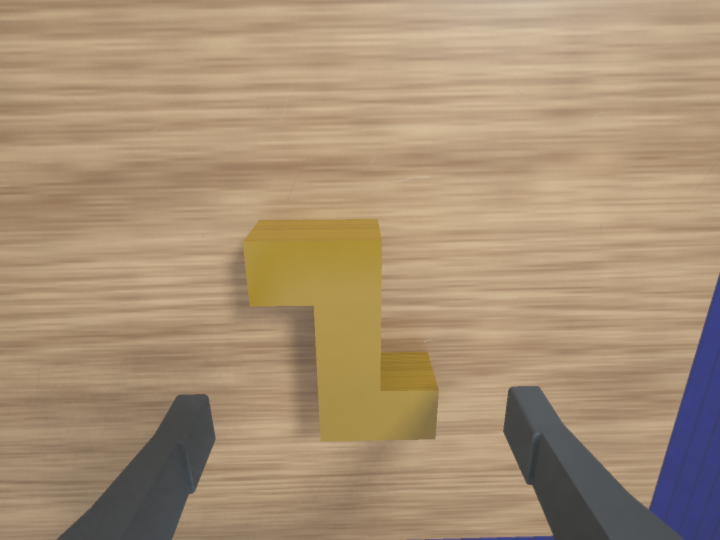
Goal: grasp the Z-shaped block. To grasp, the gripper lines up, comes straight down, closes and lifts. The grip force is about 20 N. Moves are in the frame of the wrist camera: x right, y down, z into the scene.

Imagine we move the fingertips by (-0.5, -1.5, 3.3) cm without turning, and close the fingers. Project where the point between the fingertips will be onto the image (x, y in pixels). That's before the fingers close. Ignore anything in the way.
(347, 353)

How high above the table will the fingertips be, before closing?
3.8 cm

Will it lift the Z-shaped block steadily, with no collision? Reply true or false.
false

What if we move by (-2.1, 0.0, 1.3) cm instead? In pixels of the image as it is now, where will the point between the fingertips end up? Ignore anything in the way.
(303, 403)

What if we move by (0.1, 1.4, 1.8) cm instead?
(361, 433)

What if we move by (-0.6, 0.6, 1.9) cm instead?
(344, 414)

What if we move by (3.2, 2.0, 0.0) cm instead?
(450, 471)

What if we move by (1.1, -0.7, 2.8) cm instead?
(386, 376)

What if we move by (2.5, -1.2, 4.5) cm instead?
(414, 355)
